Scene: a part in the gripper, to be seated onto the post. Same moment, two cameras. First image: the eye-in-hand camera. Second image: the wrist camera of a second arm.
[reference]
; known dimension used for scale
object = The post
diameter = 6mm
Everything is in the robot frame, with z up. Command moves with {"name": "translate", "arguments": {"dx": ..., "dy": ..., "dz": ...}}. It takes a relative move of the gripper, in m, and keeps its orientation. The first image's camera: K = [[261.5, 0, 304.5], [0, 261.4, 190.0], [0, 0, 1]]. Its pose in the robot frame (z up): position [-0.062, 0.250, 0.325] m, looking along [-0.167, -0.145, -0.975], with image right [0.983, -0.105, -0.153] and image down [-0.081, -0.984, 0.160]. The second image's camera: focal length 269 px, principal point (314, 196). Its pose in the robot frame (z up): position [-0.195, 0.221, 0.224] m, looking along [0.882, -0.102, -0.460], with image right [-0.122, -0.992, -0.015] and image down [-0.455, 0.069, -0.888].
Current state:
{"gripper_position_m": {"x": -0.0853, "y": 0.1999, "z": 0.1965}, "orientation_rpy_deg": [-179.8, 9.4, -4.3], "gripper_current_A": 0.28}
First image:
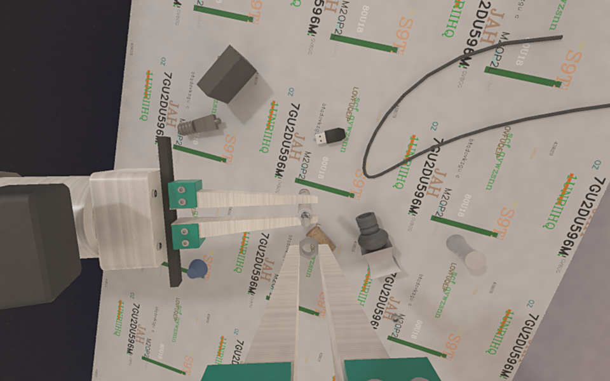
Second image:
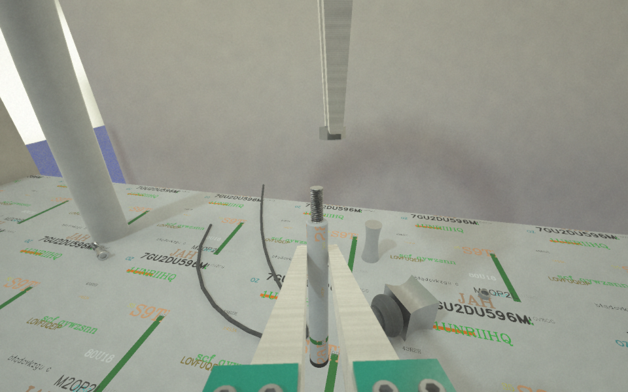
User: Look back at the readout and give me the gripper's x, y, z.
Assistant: {"x": -0.0853, "y": 0.1999, "z": 0.1965}

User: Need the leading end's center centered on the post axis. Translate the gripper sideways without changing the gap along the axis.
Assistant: {"name": "translate", "arguments": {"dx": -0.0005, "dy": 0.0071, "dz": 0.0002}}

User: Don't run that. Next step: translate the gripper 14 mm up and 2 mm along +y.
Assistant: {"name": "translate", "arguments": {"dx": 0.0000, "dy": 0.0020, "dz": 0.0140}}
